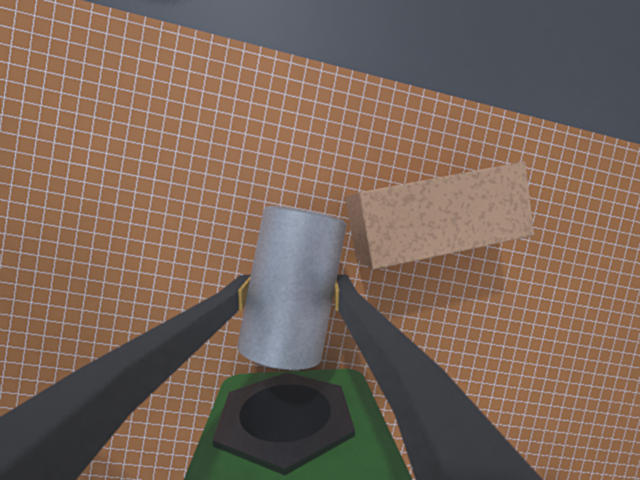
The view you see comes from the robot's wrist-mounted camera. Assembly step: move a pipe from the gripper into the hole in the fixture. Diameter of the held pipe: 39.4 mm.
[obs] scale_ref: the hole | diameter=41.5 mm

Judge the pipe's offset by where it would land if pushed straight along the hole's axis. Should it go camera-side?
Yes.

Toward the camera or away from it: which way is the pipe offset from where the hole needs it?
Away

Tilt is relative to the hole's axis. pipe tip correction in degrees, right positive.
11

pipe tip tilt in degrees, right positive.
-11

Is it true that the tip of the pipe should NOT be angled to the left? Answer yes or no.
yes

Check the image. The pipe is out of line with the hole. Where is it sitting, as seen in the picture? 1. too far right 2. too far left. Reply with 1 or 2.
2

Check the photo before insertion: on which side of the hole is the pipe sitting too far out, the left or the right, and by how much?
The left, 2.5 mm

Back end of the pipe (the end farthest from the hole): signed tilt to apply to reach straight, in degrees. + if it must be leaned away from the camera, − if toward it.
-4°

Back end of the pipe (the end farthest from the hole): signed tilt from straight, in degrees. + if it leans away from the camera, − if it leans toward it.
4°

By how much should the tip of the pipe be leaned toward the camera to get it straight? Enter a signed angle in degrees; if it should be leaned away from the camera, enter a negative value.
-4°
